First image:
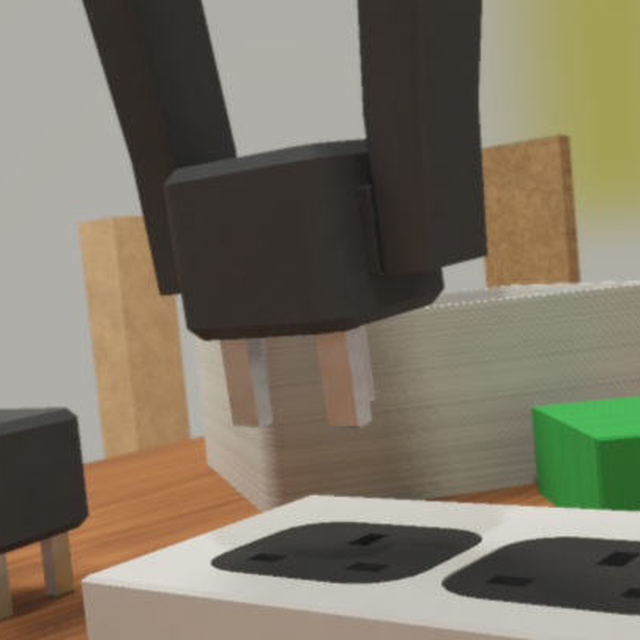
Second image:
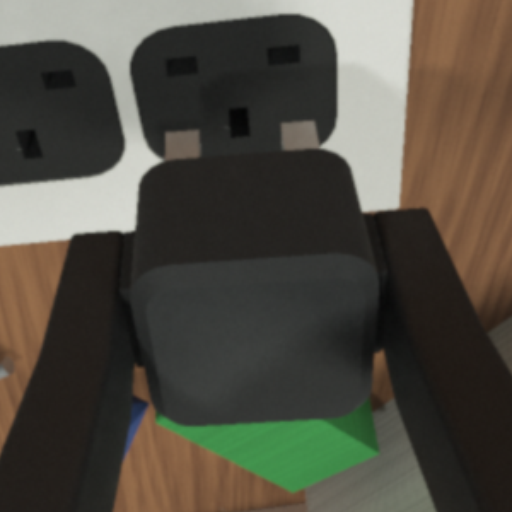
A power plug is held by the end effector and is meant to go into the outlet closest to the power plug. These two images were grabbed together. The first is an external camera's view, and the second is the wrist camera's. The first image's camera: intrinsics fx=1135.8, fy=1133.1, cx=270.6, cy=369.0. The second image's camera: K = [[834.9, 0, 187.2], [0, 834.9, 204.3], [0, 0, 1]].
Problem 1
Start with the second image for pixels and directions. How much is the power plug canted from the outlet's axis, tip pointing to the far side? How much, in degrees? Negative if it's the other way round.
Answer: +4
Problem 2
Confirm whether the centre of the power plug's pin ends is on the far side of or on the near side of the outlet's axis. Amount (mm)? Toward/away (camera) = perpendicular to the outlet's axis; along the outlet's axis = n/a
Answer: near side, 0.2 mm
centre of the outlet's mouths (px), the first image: x=345, y=549
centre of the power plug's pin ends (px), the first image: x=331, y=413
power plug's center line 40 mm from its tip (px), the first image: x=300, y=195
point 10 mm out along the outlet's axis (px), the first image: x=340, y=496
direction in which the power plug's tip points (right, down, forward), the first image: [0.15, 0.98, 0.14]
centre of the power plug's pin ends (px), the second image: x=242, y=172
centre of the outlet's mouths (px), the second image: x=236, y=96
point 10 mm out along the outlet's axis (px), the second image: x=238, y=124
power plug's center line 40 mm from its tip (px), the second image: x=255, y=322
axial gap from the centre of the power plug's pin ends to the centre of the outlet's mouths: 25.5 mm
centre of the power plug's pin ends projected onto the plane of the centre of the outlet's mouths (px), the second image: x=236, y=95
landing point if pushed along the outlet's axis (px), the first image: x=344, y=549
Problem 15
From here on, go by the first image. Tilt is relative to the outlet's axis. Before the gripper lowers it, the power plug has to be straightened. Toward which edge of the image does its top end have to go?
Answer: Right
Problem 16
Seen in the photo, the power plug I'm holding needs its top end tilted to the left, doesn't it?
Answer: No
